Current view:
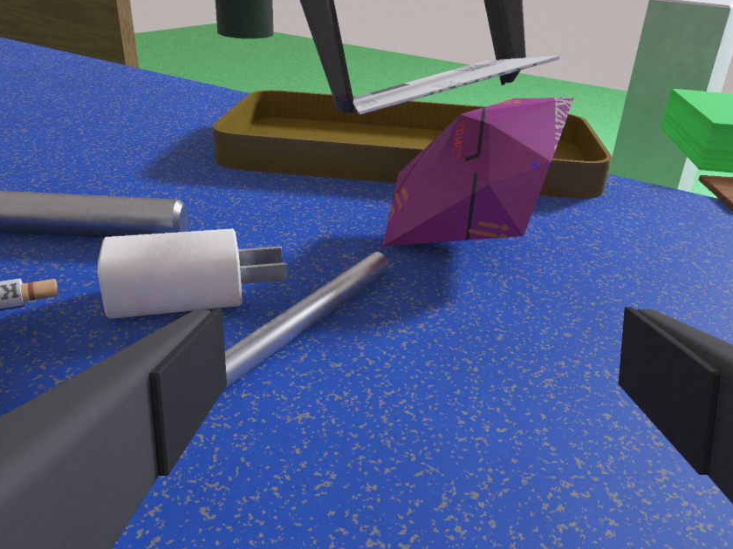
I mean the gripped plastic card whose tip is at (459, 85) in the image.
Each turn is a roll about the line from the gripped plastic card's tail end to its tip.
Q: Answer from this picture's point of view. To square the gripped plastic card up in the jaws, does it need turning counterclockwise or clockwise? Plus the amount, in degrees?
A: 5° clockwise
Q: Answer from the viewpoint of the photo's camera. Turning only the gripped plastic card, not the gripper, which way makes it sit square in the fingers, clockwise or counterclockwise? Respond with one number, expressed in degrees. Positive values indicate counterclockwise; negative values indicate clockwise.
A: -5
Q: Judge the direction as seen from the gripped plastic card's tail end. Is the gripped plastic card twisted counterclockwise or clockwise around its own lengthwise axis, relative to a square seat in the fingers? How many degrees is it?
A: 5° clockwise
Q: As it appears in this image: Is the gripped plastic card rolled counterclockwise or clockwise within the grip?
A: counterclockwise
